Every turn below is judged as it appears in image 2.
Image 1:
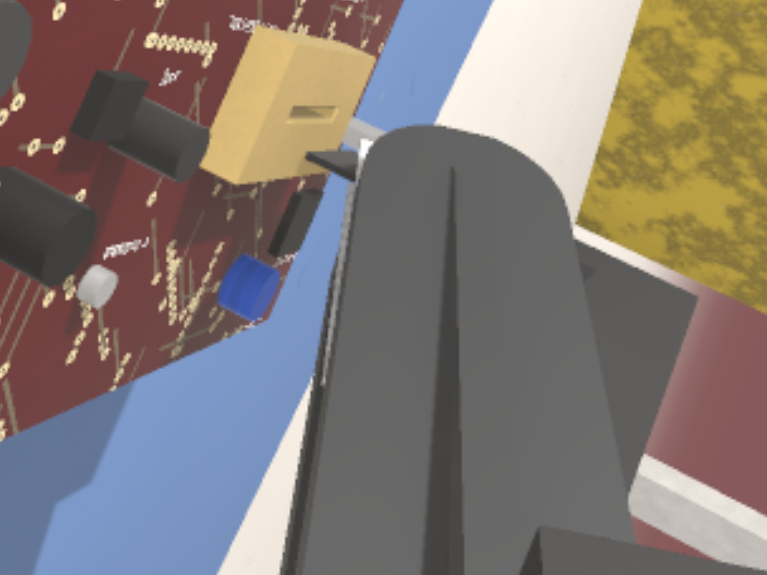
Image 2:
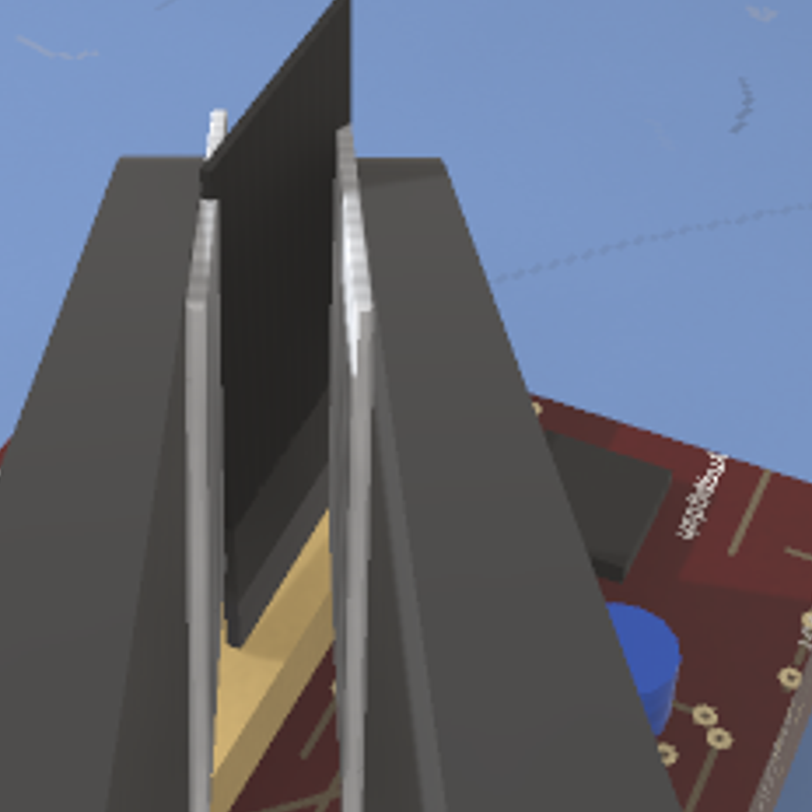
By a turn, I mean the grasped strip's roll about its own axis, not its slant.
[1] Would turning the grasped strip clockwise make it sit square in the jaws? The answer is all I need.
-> no
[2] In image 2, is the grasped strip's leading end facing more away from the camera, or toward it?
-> away
